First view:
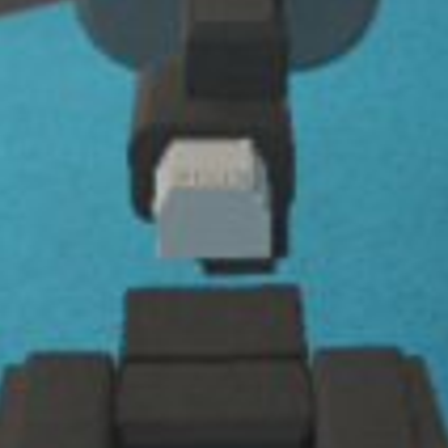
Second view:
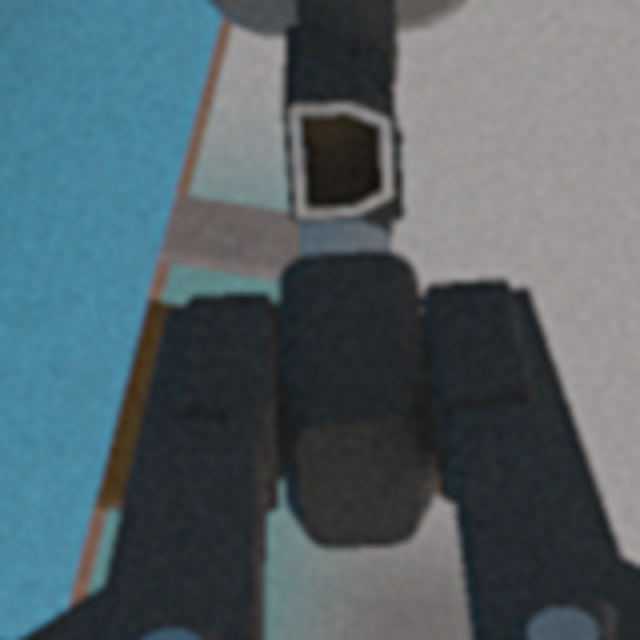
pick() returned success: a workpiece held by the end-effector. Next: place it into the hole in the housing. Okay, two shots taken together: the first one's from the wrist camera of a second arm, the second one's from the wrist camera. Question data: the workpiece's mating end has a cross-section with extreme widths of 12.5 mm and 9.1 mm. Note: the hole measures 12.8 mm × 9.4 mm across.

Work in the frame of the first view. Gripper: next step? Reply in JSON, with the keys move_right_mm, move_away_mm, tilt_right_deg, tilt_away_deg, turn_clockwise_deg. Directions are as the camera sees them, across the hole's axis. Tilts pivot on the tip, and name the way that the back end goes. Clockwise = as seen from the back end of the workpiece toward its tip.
{"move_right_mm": 0.0, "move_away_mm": 0.0, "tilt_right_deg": 0, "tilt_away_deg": 0, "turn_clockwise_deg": 0}
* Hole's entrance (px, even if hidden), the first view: (213, 342)
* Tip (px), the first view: (212, 223)
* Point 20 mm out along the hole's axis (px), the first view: (212, 243)
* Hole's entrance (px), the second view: (342, 161)
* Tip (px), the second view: (347, 270)
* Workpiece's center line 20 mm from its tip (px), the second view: (353, 381)
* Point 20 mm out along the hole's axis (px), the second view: (346, 247)
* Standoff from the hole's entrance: 0.0247 m
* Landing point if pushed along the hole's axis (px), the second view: (342, 161)
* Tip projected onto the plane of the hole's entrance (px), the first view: (213, 342)
